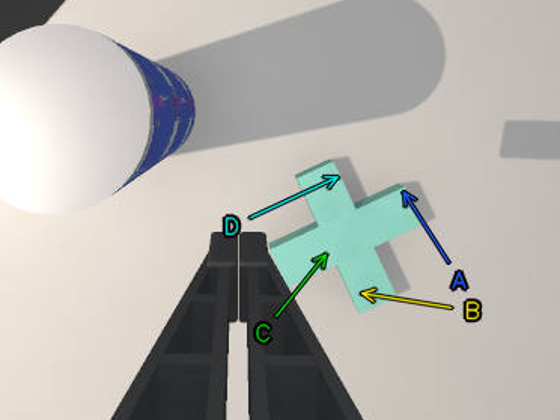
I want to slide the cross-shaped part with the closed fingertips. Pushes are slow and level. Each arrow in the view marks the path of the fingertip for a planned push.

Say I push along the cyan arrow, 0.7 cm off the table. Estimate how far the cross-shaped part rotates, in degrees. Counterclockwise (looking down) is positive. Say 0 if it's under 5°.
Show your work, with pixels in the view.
The push goes from (250, 217) to (337, 177).
In the view, it goes mostly right.
The center of mass is at (344, 234).
The push's line passes above the center of mass.
Pushing right, above the center of mass, turns it clockwise.
Answer: -34
